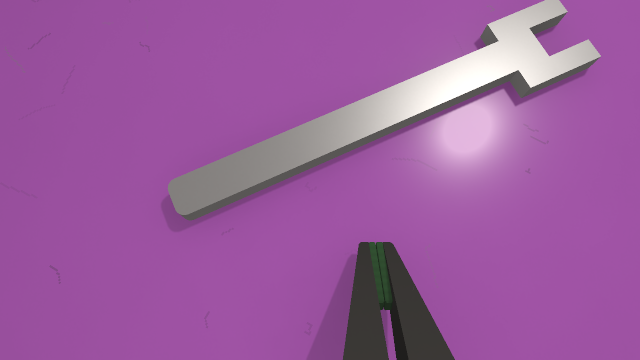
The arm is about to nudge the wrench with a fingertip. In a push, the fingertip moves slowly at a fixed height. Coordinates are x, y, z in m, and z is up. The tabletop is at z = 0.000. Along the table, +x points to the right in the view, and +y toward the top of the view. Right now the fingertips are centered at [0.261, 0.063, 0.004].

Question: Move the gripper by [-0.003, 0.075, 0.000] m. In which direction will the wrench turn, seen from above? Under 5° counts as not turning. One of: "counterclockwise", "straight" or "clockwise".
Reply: clockwise

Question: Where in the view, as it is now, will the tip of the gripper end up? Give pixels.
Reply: [360, 46]

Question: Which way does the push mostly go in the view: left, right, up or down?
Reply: up

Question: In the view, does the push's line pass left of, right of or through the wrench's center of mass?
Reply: Left of it

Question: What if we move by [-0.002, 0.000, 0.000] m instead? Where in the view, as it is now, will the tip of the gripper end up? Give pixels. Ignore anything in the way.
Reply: [367, 245]

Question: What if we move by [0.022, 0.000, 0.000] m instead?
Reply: [442, 245]
